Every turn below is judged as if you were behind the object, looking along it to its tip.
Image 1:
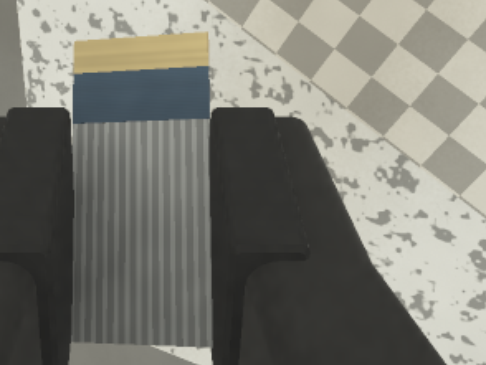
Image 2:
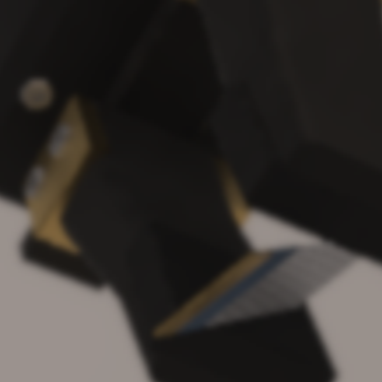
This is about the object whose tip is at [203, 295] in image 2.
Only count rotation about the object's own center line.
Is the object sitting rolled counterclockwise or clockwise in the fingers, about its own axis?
Counterclockwise
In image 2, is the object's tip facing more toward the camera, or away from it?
Toward
